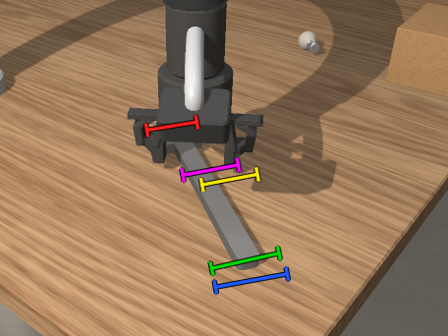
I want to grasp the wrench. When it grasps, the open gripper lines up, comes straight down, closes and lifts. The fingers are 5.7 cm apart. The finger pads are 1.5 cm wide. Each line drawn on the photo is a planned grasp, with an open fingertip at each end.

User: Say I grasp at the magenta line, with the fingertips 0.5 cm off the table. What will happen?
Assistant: It's held firmly, and lifts cleanly.
